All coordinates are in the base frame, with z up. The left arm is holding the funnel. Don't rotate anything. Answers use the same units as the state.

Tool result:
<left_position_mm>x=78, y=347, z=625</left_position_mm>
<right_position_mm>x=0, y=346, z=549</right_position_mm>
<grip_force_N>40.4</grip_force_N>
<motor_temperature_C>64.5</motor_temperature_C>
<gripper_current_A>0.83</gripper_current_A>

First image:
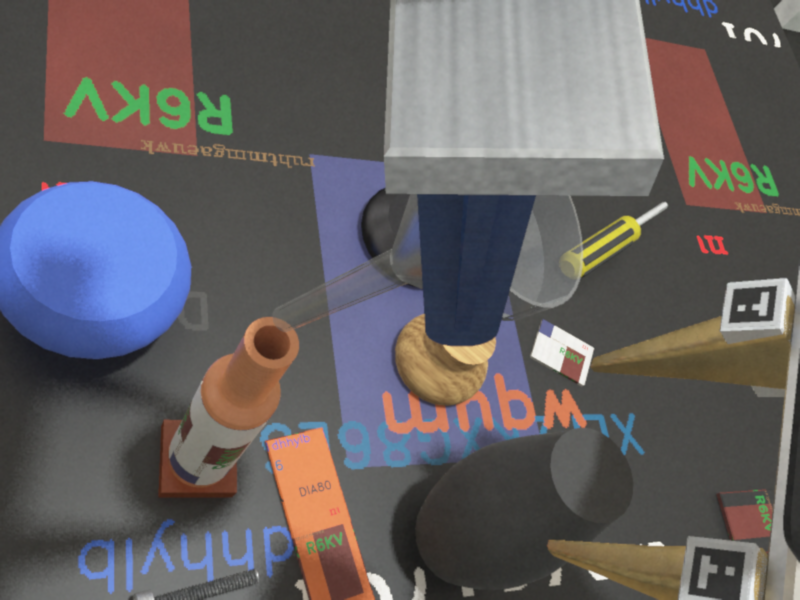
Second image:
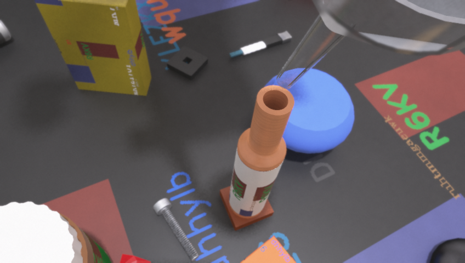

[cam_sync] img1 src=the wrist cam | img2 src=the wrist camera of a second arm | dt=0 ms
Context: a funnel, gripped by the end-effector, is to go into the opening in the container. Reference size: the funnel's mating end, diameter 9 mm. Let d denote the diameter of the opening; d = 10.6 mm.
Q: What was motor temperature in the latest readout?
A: 64.5 C

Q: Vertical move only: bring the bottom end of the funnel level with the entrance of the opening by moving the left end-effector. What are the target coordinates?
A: x=78, y=347, z=613
